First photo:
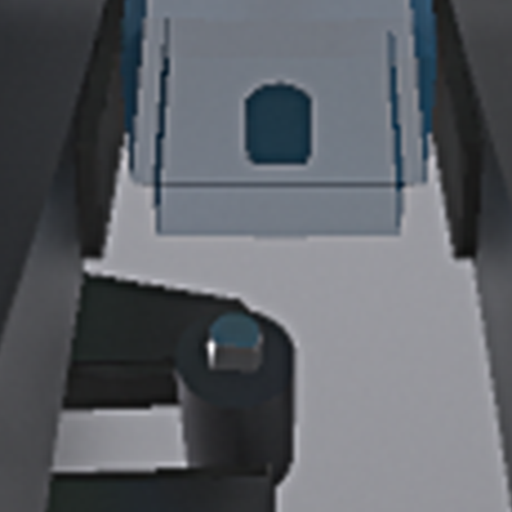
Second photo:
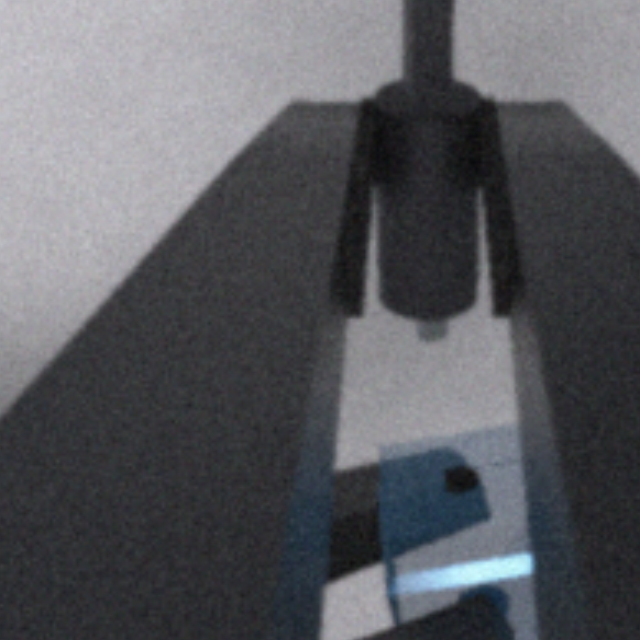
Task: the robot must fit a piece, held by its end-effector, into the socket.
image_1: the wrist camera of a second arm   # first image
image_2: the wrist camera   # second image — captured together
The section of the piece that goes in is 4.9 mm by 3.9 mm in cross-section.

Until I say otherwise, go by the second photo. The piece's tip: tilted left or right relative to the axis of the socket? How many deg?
Left, 8°

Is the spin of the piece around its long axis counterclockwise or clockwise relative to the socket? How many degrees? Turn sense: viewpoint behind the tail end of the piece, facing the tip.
Counterclockwise, 4°

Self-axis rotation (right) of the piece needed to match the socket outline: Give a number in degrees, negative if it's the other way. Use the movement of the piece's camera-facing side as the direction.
-4

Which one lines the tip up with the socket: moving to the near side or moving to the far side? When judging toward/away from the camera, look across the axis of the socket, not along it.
Far side
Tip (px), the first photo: [235, 334]
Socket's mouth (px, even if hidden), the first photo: [278, 149]
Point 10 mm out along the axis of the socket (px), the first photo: [278, 223]
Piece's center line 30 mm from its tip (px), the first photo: [239, 455]
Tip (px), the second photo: [428, 331]
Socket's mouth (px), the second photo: [458, 479]
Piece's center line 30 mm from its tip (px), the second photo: [427, 91]
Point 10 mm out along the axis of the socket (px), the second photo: [447, 421]
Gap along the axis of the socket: 26.8 mm
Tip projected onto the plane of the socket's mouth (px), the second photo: [461, 500]
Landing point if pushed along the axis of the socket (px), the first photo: [229, 150]

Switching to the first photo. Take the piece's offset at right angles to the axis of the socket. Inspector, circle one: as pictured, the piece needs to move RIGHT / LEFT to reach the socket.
Right

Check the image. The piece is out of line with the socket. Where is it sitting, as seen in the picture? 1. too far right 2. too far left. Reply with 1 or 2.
2
